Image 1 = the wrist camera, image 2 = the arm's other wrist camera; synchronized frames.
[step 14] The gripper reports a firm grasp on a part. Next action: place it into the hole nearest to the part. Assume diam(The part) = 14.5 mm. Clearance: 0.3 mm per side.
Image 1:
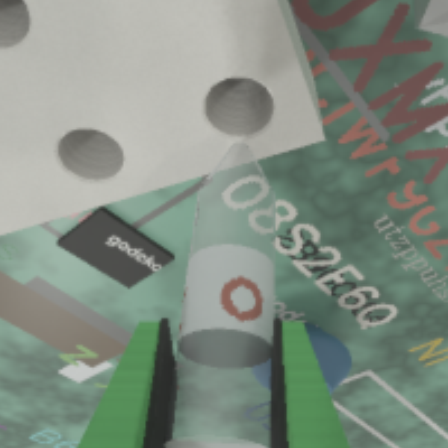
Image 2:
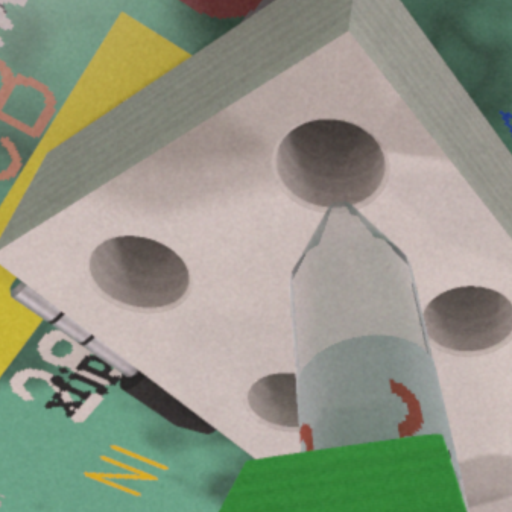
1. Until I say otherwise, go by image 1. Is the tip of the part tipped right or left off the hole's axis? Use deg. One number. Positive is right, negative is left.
2.5

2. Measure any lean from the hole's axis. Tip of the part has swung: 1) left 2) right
2

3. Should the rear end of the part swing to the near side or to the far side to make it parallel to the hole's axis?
near side

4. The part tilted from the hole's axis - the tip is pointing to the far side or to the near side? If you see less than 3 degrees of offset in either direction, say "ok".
near side

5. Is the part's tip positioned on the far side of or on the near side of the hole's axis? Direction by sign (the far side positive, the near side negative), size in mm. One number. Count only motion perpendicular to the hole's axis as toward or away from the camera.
2.3

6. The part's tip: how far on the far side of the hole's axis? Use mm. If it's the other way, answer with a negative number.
2.3
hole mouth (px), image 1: (239, 109)
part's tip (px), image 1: (240, 148)
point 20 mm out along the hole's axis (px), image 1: (238, 167)
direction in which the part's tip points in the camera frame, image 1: [0.05, -0.76, 0.65]
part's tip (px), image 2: (340, 212)
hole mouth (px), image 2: (330, 167)
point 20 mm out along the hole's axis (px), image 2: (318, 265)
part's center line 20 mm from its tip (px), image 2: (358, 325)
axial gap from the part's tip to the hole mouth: 10.8 mm
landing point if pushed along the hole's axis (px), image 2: (345, 162)
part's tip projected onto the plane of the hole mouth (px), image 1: (240, 118)
